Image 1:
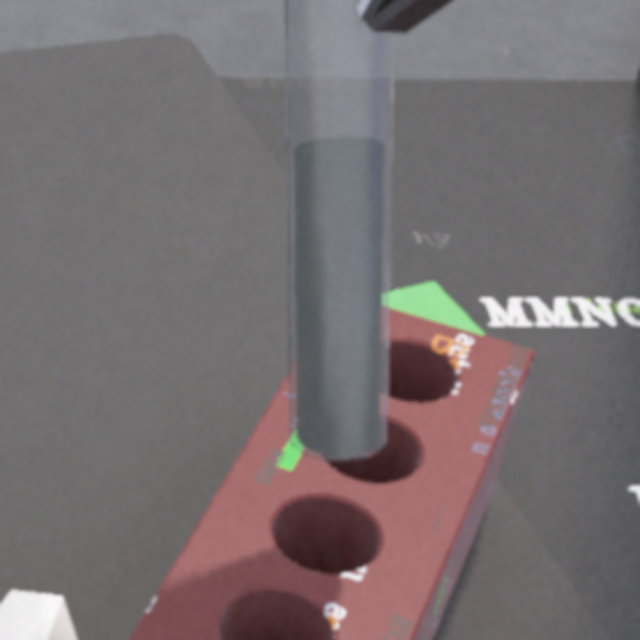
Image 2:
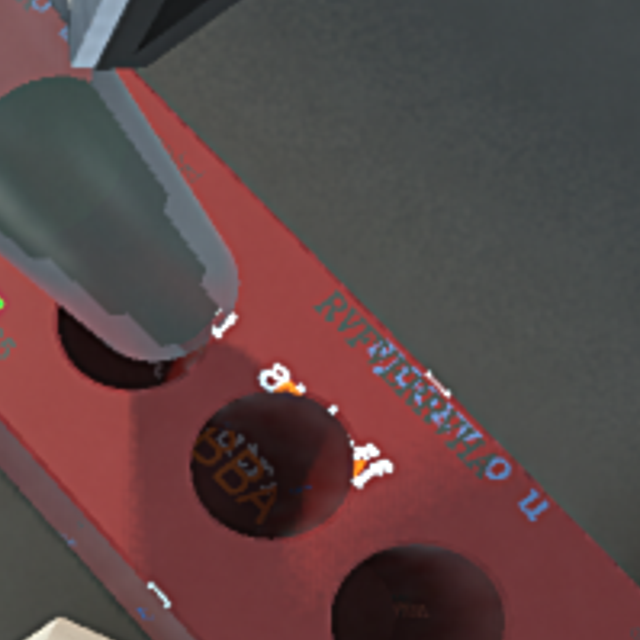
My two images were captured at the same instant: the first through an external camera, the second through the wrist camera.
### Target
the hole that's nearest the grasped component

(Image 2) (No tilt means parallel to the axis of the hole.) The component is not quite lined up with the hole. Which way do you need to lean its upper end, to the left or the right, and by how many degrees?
To the right, 20°
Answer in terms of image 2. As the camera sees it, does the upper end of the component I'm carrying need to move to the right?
Yes
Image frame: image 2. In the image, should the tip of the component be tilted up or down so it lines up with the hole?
up
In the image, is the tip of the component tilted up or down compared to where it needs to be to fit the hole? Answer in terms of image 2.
down
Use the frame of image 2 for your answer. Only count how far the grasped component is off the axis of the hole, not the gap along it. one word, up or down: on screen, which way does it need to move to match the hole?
up
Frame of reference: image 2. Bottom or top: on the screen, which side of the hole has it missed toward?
bottom
